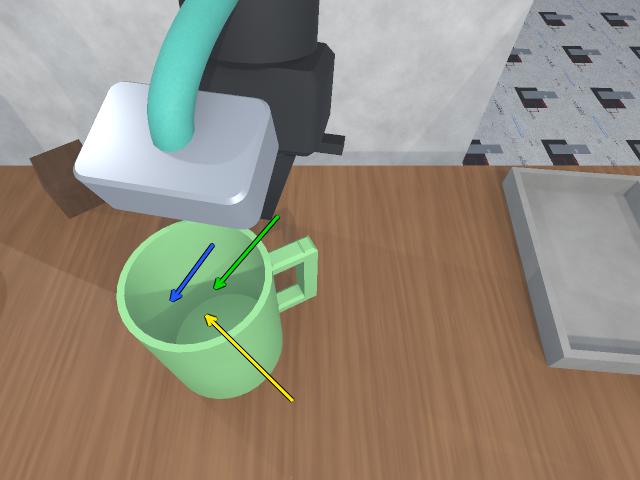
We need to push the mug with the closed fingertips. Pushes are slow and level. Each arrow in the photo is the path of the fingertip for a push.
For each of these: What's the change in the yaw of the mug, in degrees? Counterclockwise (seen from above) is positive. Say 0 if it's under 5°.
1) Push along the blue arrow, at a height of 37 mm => 26
